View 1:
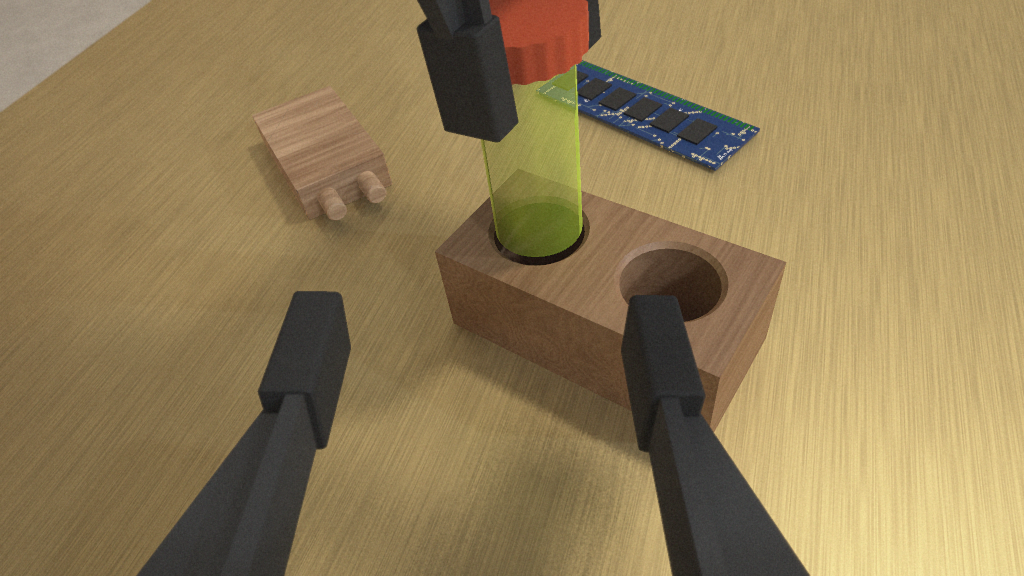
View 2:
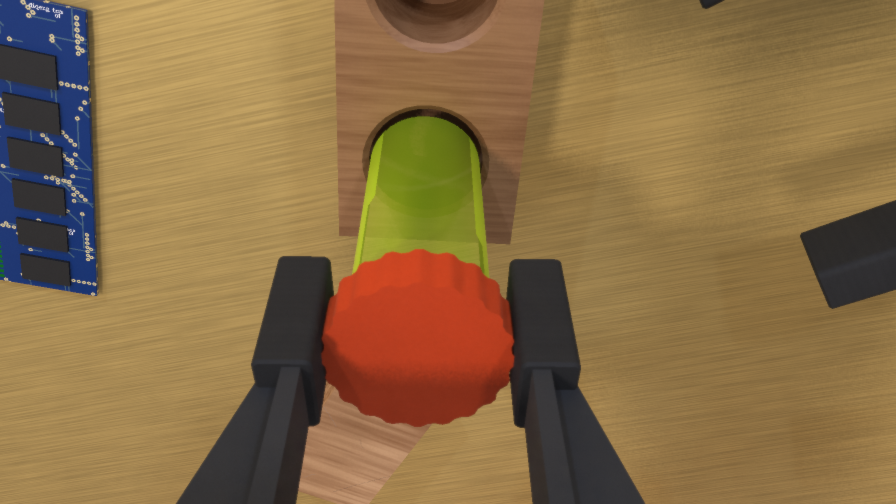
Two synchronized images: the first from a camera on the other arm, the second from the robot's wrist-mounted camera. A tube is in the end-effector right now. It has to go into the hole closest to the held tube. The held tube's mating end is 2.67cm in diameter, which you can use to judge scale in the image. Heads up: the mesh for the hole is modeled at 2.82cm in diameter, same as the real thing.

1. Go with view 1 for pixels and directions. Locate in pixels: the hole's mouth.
(538, 229)

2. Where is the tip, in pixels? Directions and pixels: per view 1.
(539, 228)

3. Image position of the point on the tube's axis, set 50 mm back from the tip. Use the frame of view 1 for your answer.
(524, 84)

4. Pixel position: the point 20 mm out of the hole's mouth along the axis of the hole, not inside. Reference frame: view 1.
(533, 178)

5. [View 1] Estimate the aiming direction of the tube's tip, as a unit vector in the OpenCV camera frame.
[0.10, 0.67, 0.74]

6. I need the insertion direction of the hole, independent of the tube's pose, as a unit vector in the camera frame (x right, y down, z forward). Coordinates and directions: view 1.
[0.10, 0.67, 0.74]

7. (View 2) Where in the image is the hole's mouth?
(425, 164)

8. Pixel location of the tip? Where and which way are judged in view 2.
(425, 164)

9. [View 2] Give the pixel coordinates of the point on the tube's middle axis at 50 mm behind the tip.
(420, 290)

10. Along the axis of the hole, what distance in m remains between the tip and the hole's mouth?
0.0002 m

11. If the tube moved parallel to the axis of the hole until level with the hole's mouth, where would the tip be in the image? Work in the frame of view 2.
(425, 164)

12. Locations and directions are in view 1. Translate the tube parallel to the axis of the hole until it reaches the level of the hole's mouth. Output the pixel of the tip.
(539, 228)

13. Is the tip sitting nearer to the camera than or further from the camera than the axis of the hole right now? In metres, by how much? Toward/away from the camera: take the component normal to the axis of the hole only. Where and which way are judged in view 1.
further, 0.0001 m

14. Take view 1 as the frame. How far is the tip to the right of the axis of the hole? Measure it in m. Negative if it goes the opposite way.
0.0002

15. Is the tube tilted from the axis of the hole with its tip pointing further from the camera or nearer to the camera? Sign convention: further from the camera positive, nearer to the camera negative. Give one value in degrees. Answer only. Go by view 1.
0.0
